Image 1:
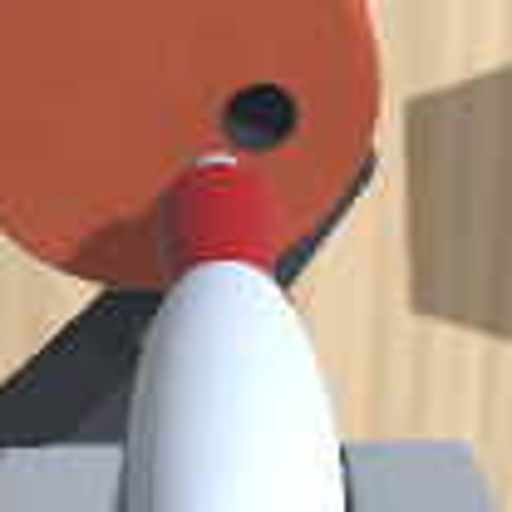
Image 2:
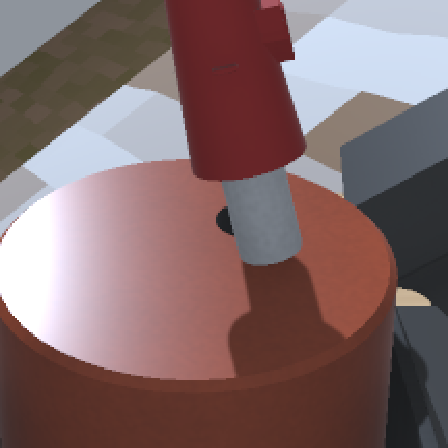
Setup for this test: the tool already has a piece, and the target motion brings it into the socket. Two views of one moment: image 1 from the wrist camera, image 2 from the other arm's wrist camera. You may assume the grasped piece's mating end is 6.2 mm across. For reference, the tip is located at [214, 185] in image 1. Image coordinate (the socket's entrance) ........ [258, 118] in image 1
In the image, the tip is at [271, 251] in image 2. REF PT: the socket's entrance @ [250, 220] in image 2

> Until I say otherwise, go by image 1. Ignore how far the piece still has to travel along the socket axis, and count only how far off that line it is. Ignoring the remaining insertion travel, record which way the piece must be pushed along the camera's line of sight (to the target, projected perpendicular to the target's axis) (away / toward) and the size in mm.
Toward, 5.7 mm
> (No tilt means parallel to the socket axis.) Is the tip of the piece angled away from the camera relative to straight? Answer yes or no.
yes
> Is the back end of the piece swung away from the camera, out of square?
No
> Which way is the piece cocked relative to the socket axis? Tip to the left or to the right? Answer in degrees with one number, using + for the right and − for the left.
0
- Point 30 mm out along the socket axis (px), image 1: [286, 336]
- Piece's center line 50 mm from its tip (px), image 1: [229, 441]
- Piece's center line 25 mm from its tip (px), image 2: [213, 7]
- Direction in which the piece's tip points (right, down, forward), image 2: [0.23, 0.93, 0.27]
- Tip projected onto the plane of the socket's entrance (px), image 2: [271, 259]
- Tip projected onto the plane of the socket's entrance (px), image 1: [213, 179]
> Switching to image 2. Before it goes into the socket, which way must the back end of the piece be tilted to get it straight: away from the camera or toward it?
The back end must be tilted 9° toward the camera.
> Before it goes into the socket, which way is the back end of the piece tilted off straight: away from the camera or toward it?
The back end is tilted 9° away from the camera.
